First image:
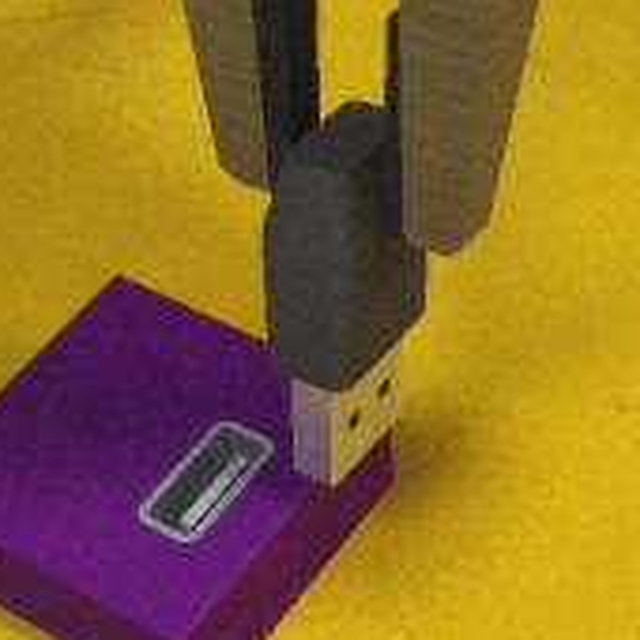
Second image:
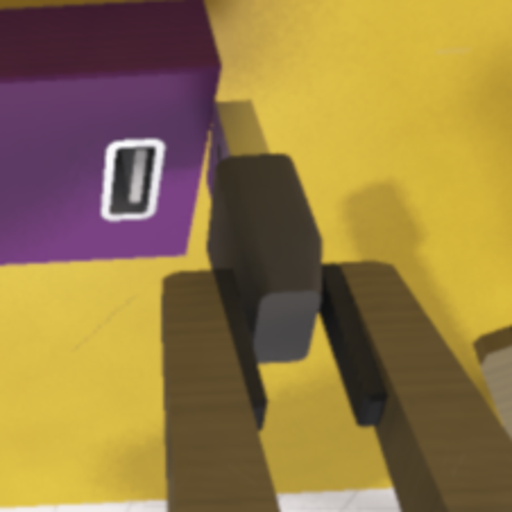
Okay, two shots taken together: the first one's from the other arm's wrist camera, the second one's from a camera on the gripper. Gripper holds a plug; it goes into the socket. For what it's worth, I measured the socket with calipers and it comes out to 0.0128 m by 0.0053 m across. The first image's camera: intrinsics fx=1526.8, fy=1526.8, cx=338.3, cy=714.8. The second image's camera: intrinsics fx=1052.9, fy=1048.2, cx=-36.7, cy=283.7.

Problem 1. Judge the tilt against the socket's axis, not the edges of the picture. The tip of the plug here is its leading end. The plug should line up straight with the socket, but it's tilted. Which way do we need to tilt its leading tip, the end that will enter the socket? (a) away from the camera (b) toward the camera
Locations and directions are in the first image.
a
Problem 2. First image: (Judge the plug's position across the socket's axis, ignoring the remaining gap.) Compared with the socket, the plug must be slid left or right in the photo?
Left
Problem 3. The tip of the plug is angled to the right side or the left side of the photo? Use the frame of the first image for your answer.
It is angled to the left side.
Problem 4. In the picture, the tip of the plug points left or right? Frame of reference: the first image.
left
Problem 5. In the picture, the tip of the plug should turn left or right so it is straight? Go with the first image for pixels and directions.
right
